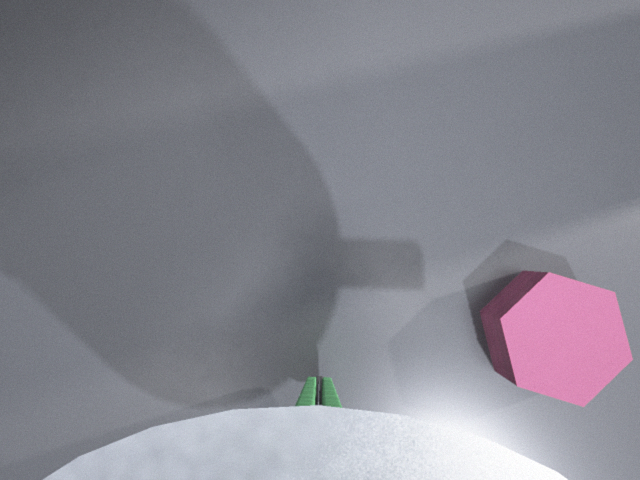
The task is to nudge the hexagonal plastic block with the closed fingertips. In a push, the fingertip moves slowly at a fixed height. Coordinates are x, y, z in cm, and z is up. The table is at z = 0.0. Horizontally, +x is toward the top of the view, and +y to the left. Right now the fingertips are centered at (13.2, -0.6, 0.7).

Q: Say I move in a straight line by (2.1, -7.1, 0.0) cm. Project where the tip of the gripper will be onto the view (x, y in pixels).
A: (560, 318)

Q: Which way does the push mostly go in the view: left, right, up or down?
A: right

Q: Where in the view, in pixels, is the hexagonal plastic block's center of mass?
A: (551, 333)

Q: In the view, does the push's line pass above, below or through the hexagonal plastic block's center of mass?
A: Above it

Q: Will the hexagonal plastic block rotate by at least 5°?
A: Yes.

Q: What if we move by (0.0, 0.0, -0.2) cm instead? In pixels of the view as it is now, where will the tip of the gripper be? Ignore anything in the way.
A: (318, 387)
